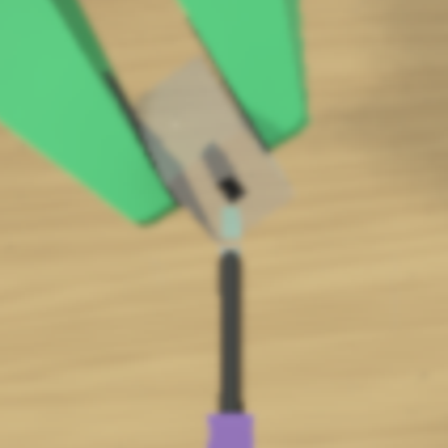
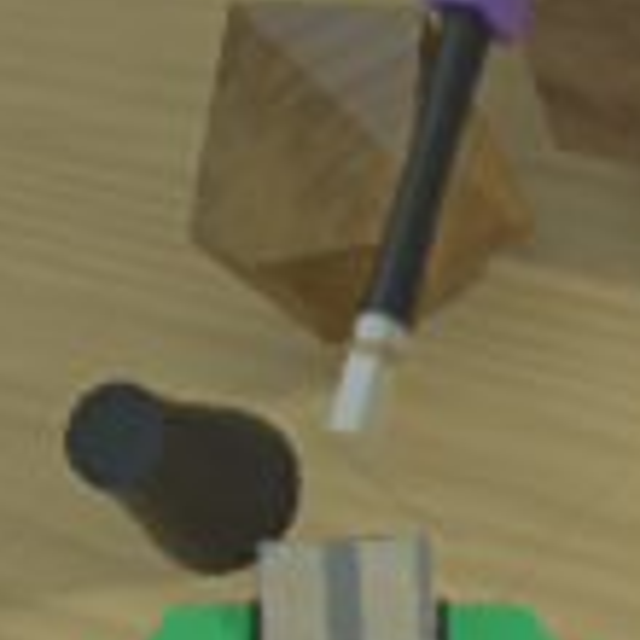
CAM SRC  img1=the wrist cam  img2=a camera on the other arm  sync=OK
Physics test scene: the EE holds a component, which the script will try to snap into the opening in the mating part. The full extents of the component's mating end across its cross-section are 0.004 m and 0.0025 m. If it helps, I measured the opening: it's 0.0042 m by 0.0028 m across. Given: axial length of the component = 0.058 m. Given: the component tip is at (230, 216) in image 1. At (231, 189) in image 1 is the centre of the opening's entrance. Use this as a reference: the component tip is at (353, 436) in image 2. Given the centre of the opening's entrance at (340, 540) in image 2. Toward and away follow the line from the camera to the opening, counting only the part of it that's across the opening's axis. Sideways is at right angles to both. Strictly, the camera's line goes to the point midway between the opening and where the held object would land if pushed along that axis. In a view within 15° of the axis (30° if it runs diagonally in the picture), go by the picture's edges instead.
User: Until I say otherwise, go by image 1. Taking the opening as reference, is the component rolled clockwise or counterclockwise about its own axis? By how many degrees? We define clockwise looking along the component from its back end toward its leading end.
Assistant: Hard to tell from this view: probably between 59 degrees clockwise and 16 degrees clockwise. I'd look again from closer, or from another side.
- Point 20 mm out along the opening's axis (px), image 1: (273, 270)
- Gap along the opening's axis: 8 mm

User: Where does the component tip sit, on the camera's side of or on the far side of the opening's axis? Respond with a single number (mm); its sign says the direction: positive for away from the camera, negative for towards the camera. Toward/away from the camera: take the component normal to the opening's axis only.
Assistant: -2

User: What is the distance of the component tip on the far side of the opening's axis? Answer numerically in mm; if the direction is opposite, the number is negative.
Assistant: -2

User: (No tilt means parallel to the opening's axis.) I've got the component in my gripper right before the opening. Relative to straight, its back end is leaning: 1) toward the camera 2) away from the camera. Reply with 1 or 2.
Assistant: 2

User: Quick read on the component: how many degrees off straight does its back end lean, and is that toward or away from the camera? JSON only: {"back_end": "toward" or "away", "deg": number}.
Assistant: {"back_end": "away", "deg": 5}
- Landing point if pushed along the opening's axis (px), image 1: (214, 185)
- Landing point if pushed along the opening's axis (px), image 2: (358, 538)
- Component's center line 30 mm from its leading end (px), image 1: (231, 394)

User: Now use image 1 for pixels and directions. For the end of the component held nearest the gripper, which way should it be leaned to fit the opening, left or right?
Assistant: right

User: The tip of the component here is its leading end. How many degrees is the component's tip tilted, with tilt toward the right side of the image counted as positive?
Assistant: 18°

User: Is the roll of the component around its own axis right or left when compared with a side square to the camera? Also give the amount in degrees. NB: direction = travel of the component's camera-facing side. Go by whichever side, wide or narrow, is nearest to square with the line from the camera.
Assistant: Unclear from this view: probably between 33 degrees left and 10 degrees right. I'd look again from closer, or from another side.

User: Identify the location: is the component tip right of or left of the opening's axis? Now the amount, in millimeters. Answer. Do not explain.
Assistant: Left, 2 mm

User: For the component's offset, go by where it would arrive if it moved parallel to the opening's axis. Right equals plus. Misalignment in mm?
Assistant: -2 mm
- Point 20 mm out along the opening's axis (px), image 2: (326, 296)

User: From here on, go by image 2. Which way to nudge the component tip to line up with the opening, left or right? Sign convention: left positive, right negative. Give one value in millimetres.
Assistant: 2

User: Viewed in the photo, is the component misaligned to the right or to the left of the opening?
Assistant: Right
